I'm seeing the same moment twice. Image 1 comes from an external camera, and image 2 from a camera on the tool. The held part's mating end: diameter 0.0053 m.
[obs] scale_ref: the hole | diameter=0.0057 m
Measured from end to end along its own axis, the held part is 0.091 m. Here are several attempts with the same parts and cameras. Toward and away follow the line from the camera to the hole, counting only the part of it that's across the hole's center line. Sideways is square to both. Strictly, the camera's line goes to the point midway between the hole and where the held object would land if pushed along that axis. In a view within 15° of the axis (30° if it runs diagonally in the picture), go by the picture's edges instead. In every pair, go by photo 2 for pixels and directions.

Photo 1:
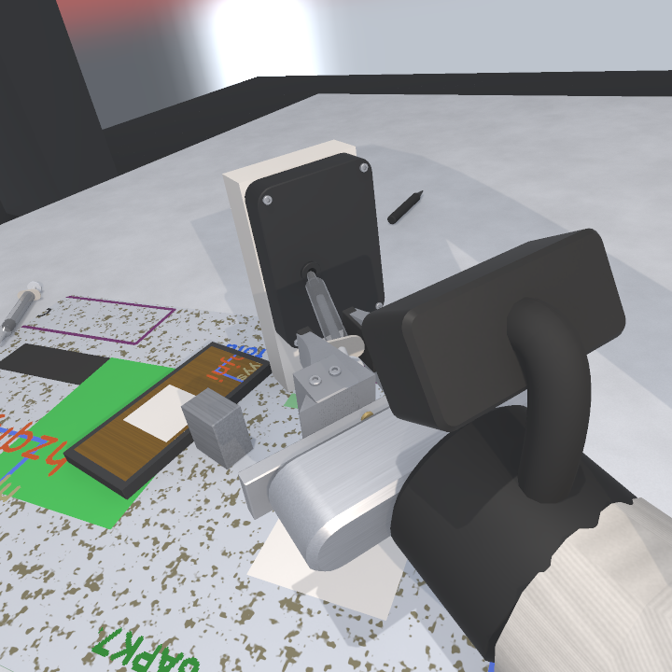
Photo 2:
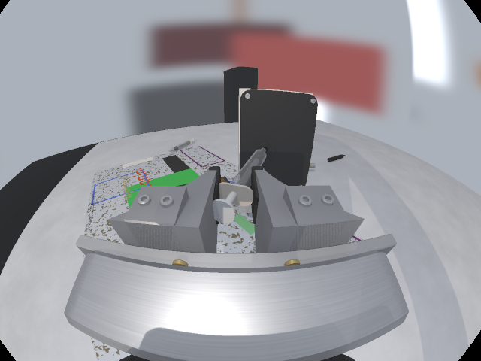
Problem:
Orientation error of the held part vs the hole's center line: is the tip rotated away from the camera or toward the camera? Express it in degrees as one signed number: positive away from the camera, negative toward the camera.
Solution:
10
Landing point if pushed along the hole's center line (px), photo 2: [263, 149]

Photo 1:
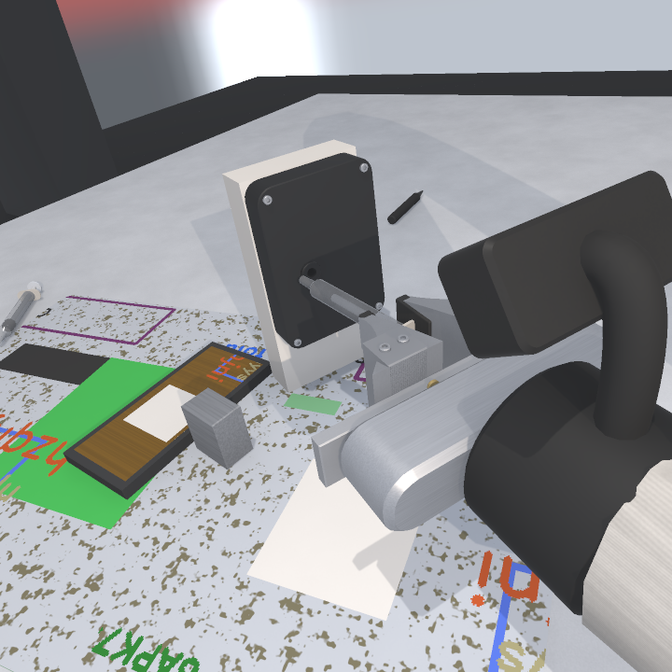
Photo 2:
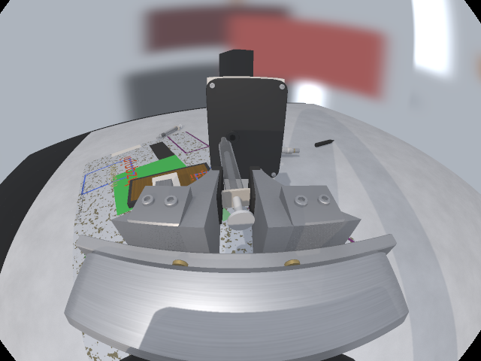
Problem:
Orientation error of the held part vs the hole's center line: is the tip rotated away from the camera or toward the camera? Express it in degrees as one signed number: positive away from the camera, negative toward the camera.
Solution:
-1
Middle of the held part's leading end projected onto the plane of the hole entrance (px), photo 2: [223, 137]

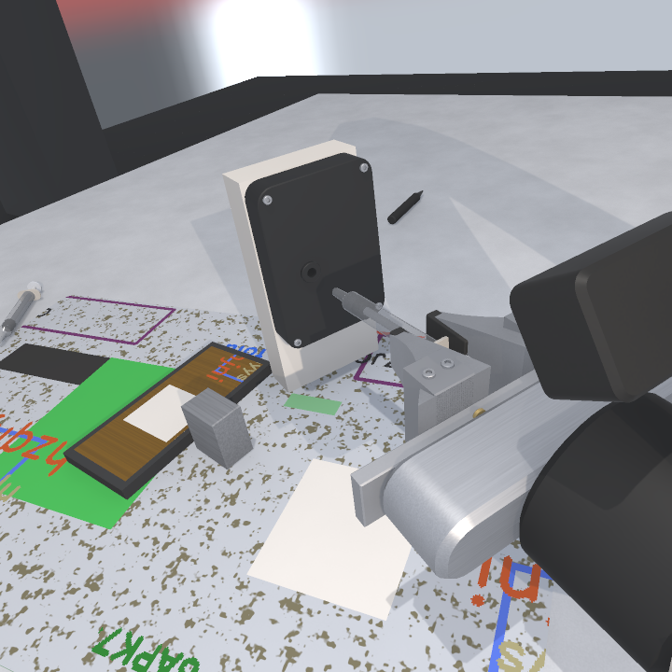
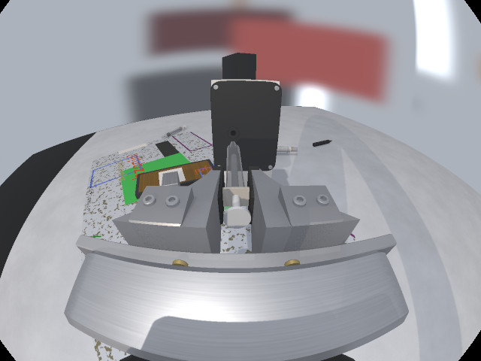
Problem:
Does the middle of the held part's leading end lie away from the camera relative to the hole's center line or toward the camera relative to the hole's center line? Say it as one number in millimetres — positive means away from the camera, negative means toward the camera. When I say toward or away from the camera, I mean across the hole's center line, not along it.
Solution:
1.6
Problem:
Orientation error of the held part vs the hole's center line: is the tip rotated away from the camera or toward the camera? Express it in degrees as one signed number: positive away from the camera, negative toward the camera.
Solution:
1
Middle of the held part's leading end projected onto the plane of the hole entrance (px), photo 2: [233, 134]
